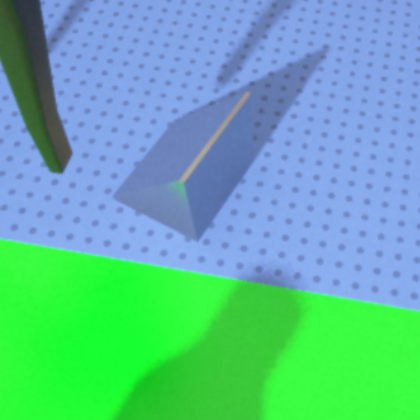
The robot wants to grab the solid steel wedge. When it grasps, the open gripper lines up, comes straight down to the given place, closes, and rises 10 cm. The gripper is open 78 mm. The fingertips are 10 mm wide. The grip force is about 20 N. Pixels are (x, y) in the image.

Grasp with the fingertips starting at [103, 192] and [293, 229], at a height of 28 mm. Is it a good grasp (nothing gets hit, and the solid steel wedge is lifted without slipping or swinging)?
No
